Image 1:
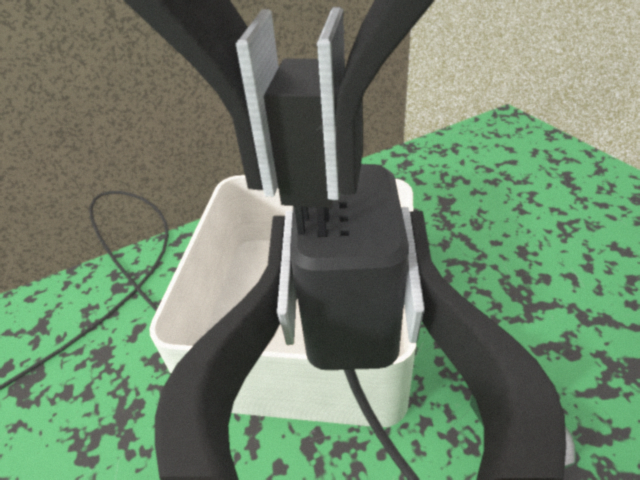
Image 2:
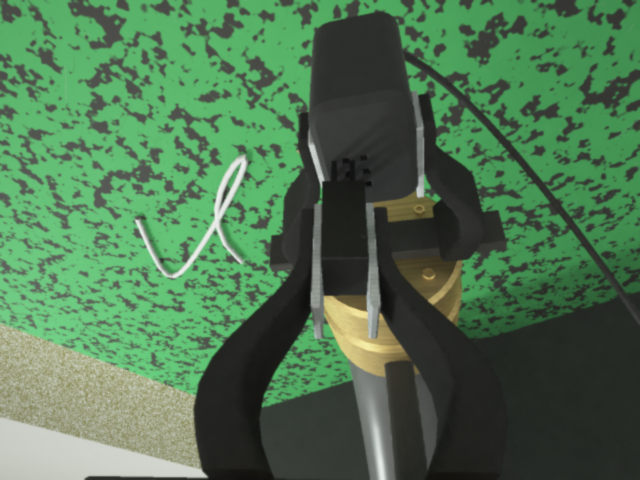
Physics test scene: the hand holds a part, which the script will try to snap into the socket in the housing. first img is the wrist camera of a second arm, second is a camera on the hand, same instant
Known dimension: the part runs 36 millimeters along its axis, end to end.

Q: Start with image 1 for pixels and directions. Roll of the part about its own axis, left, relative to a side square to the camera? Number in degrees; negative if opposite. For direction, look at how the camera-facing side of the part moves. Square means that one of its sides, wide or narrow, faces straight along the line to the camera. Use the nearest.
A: 13
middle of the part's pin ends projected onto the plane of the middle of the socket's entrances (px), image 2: x=343, y=175
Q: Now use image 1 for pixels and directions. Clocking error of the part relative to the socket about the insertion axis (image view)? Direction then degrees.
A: CW 9 deg
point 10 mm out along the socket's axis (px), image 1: x=331, y=185
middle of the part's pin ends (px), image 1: x=315, y=219
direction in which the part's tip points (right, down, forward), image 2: [0.03, -0.78, 0.63]
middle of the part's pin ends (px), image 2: x=343, y=175
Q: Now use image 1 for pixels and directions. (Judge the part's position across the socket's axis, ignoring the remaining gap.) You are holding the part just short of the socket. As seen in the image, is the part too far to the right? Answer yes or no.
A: No
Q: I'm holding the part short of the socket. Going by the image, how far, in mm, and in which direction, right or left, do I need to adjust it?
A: 4 mm, right
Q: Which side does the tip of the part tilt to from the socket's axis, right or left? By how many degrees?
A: 0°
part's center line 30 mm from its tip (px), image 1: x=304, y=105
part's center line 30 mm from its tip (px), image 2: x=344, y=257
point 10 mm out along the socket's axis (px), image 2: x=358, y=197
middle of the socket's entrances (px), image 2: x=357, y=173
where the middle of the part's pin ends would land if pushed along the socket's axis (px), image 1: x=315, y=219
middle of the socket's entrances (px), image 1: x=333, y=218
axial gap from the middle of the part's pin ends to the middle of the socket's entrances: 0 mm
